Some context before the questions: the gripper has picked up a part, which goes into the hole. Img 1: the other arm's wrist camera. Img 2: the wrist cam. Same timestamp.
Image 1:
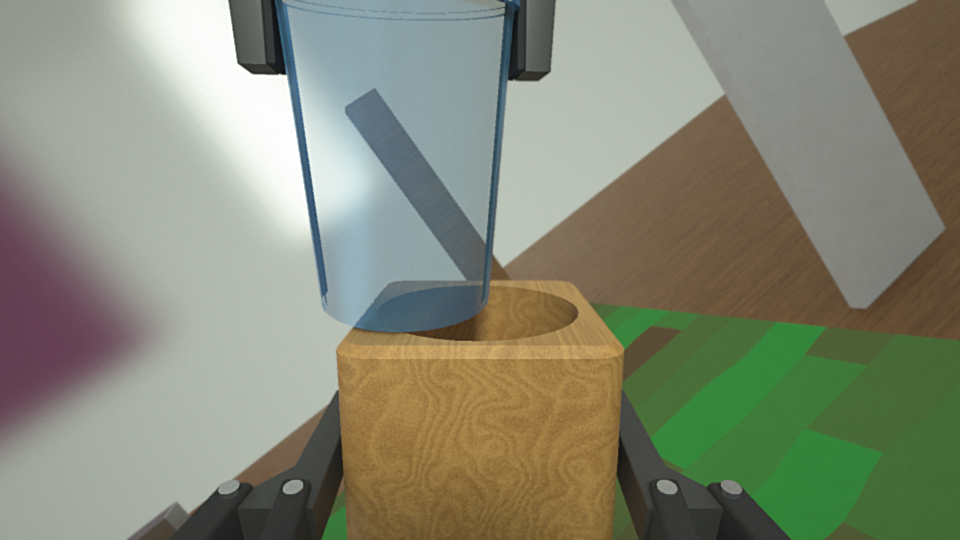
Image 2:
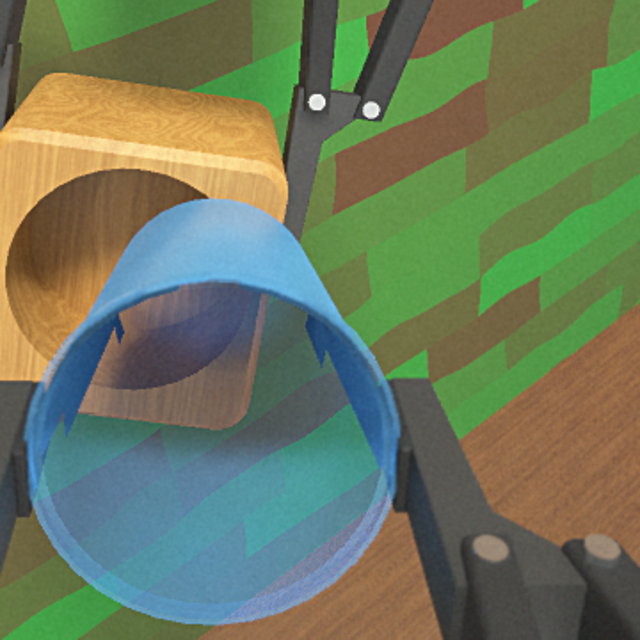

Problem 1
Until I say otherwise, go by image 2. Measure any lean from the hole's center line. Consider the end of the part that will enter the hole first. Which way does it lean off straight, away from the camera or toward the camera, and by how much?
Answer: Away from the camera, 8°
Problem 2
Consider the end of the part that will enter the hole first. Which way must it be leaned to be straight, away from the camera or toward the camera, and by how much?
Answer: Toward the camera, 8°
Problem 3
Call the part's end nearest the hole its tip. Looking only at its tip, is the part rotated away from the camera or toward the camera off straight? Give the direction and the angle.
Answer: Away from the camera, 8°
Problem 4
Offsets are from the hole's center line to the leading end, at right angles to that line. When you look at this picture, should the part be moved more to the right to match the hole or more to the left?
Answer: left
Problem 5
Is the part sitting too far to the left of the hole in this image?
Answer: No
